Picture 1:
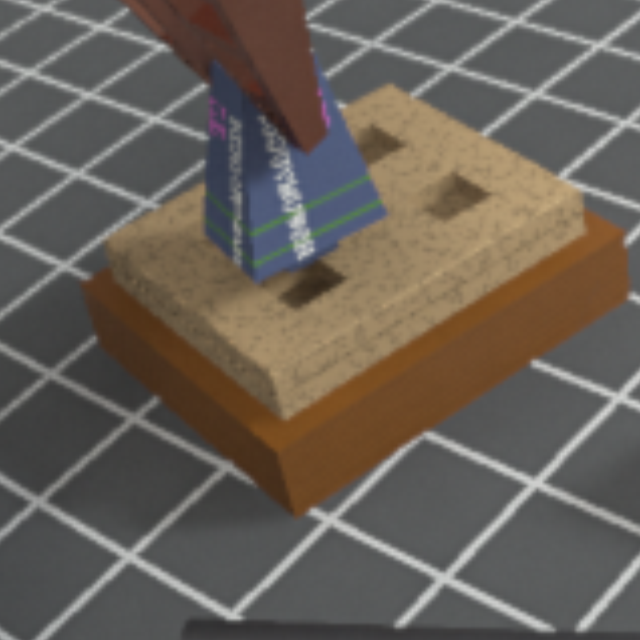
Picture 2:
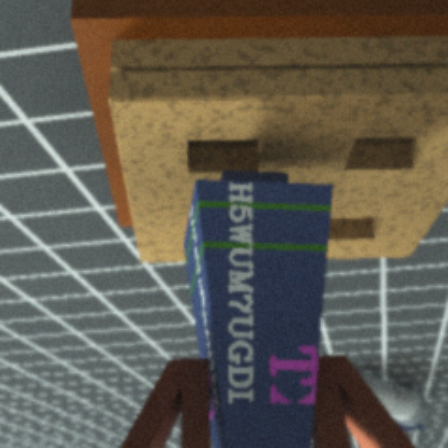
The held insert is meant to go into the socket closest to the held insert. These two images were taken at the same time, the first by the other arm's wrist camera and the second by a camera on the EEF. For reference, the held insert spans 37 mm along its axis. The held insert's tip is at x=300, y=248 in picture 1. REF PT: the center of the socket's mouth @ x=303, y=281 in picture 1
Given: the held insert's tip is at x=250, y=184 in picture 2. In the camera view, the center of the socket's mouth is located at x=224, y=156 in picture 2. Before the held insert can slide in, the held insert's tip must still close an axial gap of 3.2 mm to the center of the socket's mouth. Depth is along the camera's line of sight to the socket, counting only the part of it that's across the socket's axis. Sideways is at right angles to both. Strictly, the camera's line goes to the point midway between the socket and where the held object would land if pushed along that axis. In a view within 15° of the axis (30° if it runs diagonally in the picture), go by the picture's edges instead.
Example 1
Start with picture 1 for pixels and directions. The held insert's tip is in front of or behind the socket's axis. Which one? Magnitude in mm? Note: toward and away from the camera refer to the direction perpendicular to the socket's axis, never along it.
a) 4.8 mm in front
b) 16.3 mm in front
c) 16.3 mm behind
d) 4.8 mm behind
d
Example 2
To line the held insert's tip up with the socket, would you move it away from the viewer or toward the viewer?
Toward
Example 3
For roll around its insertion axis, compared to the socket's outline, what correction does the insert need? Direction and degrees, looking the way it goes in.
Counterclockwise 5°
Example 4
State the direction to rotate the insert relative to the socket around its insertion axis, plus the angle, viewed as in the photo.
counterclockwise, 5°
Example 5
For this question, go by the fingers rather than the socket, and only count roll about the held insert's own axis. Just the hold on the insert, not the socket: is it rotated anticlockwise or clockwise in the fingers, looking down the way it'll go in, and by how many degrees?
Clockwise, 5°
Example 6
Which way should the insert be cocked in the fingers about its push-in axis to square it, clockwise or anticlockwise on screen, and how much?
anticlockwise, 5°
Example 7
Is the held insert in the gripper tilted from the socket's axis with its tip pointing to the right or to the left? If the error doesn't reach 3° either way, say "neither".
neither
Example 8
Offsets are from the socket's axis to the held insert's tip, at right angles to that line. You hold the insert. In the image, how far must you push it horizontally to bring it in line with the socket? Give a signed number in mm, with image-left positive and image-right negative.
+0.7 mm
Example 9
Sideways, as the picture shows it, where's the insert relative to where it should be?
Too far right
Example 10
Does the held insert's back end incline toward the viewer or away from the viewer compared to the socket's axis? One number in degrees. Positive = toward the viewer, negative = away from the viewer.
1
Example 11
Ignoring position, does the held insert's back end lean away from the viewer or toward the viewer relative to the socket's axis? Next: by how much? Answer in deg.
Toward, 1°
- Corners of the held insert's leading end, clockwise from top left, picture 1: x=262, y=248, x=309, y=225, x=337, y=249, x=290, y=273
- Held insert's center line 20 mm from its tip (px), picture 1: x=280, y=149
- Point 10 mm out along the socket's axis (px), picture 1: x=292, y=232
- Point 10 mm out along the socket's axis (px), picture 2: x=227, y=221
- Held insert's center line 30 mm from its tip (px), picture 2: x=258, y=404
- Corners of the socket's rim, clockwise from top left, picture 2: x=187, y=140, x=264, y=139, x=259, y=171, x=188, y=173
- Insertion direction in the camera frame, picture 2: [-0.03, -0.82, 0.58]
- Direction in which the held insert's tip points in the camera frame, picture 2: [0.00, -0.82, 0.57]
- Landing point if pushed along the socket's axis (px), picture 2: x=249, y=164
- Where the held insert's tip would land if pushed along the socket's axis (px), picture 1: x=303, y=264
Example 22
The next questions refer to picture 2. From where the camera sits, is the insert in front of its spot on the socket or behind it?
behind
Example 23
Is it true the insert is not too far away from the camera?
No
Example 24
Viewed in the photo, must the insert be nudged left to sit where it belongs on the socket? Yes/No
Yes
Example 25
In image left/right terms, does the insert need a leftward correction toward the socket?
Yes
